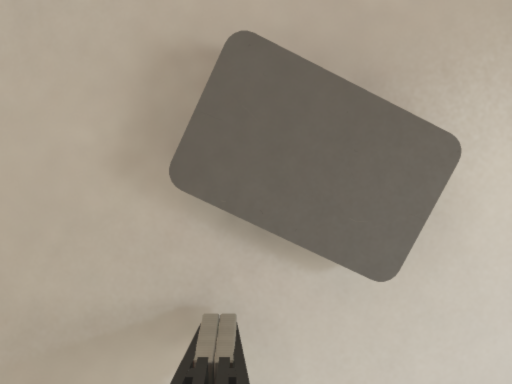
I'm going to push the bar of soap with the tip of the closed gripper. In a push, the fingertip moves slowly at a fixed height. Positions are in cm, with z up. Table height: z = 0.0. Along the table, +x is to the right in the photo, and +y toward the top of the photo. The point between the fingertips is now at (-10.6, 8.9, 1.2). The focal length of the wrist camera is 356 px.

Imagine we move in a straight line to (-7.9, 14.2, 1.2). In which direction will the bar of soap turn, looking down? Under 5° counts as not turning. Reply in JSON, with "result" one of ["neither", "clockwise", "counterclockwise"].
{"result": "neither"}

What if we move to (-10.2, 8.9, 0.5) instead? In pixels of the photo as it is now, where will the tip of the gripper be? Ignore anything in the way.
(230, 324)
